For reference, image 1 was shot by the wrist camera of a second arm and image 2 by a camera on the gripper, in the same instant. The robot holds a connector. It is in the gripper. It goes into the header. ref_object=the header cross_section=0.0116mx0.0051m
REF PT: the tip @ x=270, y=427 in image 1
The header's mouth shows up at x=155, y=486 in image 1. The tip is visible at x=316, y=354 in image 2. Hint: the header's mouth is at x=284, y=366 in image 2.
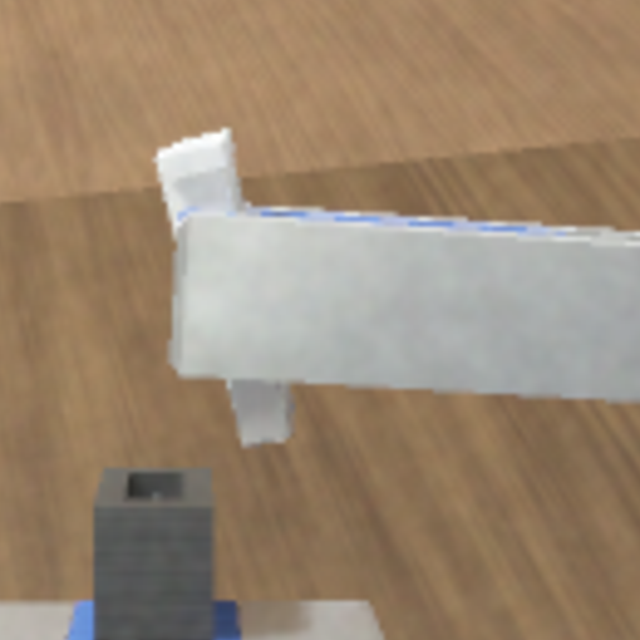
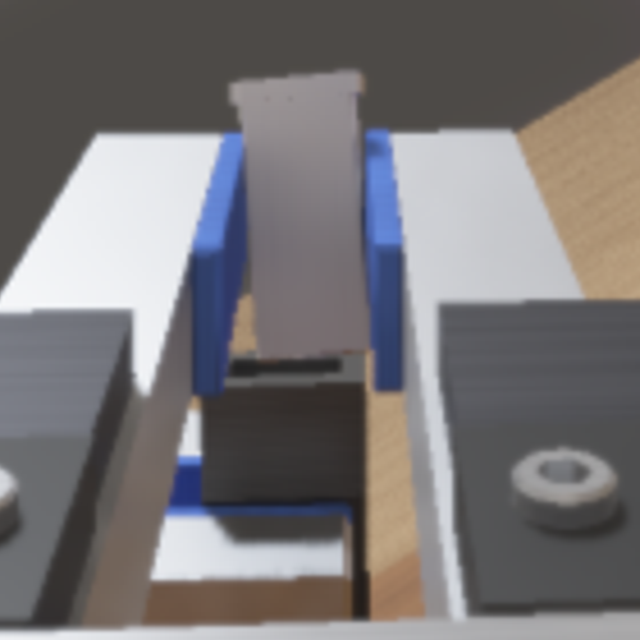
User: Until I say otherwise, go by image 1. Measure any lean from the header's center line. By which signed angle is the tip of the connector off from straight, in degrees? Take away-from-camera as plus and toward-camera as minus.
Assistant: +4°

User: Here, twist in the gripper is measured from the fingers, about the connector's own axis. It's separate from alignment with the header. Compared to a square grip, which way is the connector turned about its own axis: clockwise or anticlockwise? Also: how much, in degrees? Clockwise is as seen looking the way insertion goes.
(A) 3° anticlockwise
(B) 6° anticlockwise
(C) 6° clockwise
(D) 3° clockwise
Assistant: C

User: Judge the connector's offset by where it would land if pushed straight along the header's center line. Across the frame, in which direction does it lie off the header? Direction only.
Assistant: right

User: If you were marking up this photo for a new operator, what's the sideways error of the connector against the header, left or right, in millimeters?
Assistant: Right, 10.1 mm

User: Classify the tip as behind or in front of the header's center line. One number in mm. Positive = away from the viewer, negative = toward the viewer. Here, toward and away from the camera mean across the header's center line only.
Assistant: 3.6

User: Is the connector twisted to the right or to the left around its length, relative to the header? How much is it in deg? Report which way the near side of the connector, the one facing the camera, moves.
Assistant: left, 5°

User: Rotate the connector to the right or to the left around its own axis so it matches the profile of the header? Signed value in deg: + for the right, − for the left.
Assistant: 5

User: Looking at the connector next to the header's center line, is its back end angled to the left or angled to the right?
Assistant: left

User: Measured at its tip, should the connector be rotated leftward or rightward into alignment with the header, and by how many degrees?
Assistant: Leftward, 15°

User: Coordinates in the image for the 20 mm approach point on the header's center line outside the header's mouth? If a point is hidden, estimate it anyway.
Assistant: x=155, y=258

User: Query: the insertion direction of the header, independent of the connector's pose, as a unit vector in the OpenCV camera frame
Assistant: [-0.02, 0.99, 0.15]

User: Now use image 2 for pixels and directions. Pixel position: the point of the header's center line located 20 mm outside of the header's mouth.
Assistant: x=281, y=170

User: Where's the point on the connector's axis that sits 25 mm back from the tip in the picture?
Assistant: x=297, y=90

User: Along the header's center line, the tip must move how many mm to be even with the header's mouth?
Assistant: 4.6 mm

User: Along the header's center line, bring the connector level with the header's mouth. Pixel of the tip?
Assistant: x=317, y=403

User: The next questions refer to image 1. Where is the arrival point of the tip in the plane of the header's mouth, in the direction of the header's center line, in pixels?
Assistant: x=269, y=478
